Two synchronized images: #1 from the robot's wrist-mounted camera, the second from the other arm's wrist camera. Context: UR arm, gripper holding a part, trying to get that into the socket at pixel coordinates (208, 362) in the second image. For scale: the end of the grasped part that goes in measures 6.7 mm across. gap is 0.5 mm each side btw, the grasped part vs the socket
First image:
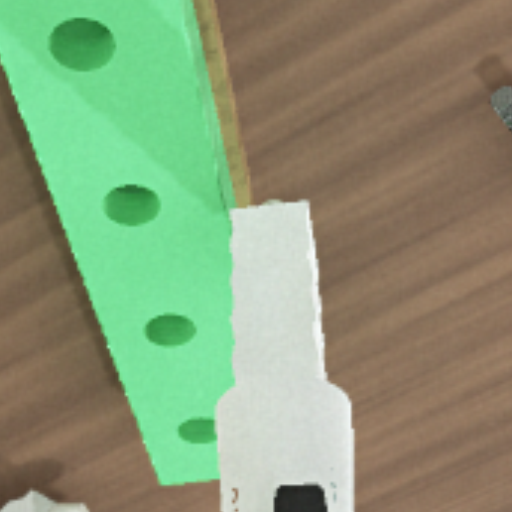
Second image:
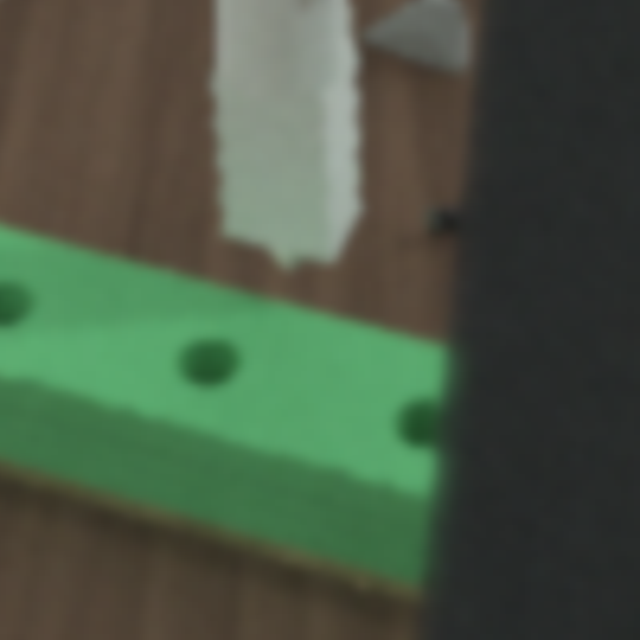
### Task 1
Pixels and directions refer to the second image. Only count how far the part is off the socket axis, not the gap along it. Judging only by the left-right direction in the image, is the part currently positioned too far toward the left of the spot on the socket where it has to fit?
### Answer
No
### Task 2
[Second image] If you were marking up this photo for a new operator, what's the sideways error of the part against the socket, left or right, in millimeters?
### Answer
Right, 10.4 mm
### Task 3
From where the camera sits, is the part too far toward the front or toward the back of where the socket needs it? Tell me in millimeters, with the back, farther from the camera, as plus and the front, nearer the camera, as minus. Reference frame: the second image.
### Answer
+15.3 mm
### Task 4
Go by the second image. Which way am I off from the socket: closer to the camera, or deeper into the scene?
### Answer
Deeper into the scene.
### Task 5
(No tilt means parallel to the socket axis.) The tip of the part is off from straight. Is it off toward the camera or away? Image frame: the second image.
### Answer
away
